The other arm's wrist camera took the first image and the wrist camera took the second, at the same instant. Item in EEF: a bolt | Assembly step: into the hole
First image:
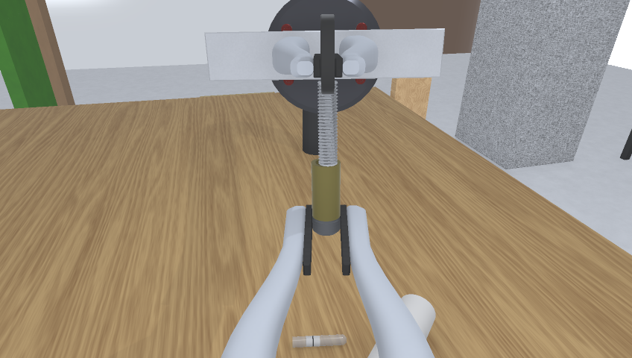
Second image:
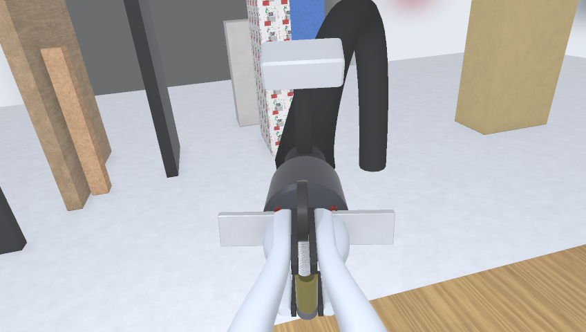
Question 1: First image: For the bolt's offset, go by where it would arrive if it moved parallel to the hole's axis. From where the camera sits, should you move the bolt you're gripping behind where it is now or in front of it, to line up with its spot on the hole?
Behind

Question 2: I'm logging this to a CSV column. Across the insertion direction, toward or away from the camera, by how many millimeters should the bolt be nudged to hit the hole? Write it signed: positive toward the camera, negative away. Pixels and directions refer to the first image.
-2

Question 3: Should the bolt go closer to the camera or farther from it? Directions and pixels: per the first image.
Farther

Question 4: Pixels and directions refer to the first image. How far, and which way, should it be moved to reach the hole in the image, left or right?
1 mm left
